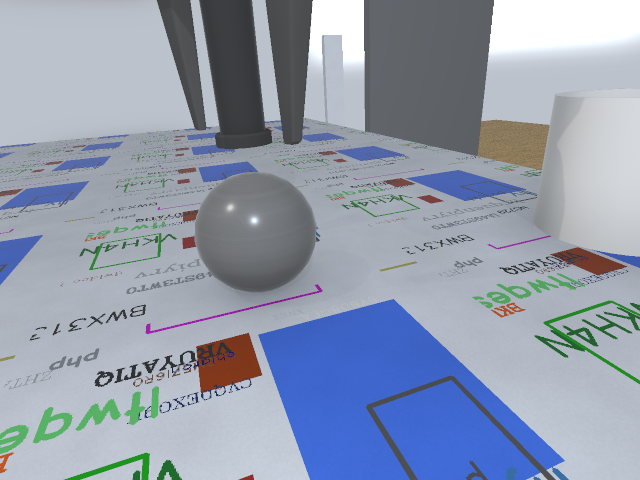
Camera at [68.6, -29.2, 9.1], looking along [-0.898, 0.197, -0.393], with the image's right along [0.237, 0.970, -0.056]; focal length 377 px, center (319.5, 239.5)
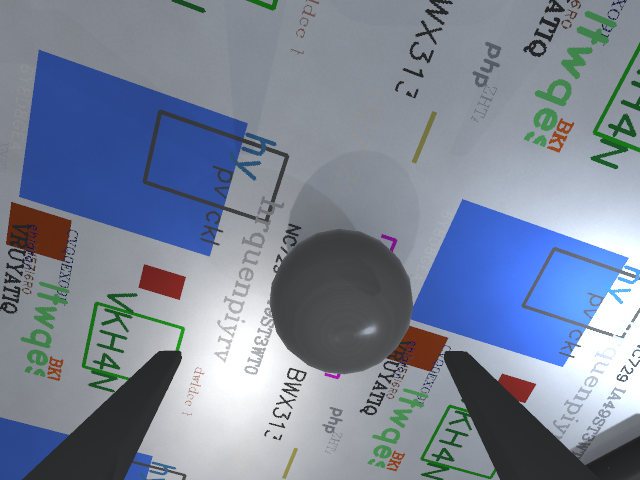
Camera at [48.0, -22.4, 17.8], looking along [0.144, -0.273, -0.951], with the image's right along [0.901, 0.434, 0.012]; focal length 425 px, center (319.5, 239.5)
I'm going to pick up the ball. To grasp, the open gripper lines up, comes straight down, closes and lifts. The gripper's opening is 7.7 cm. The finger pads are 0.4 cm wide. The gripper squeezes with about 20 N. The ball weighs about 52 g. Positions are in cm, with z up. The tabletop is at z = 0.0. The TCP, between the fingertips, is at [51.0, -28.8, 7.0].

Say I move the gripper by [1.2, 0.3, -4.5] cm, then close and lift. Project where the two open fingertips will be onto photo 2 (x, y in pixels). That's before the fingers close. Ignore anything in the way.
[247, 296] and [441, 296]

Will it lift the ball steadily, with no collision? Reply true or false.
true
